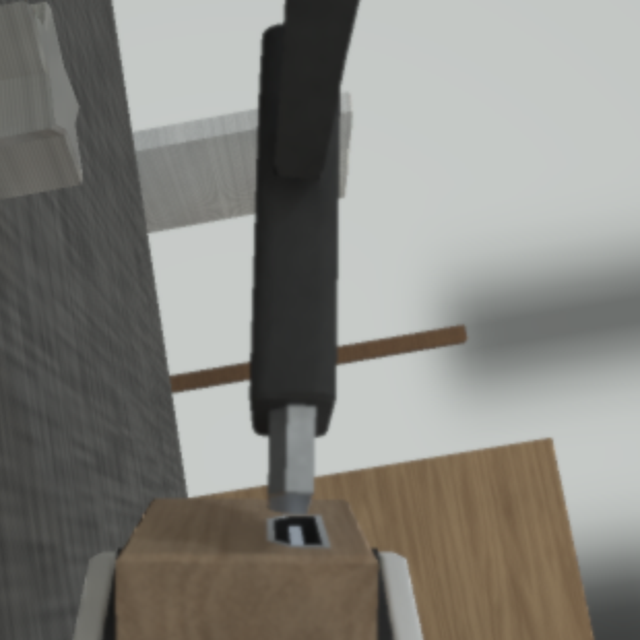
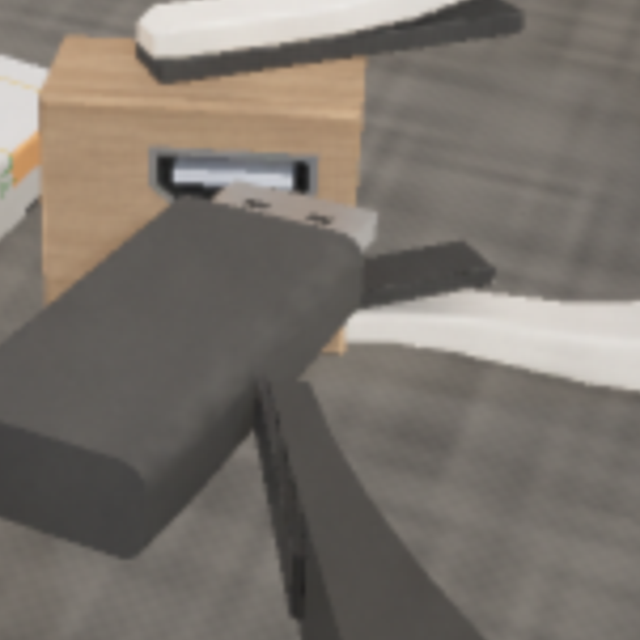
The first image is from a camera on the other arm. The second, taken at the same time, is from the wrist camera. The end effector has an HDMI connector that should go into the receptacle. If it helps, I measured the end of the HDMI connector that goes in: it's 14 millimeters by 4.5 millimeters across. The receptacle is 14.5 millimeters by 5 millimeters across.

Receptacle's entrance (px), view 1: [296, 530]
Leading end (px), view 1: [289, 504]
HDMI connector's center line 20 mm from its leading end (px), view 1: [293, 320]
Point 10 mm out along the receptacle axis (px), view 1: [297, 441]
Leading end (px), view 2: [304, 216]
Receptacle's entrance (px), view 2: [232, 182]
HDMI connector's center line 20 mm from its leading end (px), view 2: [211, 306]
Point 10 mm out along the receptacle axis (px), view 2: [222, 229]
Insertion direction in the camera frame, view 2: [0.16, -0.51, 0.84]
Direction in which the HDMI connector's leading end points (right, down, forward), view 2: [0.48, -0.44, 0.76]
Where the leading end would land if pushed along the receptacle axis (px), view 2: [306, 196]
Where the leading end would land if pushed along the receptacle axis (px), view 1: [288, 545]
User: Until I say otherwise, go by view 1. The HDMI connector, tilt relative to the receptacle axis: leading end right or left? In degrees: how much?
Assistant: 0°
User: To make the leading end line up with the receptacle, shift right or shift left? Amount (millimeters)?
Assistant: 0.8 mm right
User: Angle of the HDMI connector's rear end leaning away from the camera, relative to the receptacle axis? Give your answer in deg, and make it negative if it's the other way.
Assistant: 20
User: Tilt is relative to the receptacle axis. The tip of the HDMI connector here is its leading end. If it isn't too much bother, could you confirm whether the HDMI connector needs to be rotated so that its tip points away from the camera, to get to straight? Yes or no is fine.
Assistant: Yes
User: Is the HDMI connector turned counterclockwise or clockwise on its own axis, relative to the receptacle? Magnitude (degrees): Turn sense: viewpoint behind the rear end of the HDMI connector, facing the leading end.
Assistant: 1° clockwise
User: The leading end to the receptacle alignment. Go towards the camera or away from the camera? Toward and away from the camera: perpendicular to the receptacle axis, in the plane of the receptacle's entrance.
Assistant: Away
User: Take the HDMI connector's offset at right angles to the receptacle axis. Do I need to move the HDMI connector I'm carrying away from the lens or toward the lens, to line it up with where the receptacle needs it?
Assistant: I need to move it away from the lens.
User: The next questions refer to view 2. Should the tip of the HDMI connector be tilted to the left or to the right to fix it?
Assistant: The tip should be tilted to the left.
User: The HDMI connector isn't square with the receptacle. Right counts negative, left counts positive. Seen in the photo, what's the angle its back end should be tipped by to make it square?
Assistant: -20°
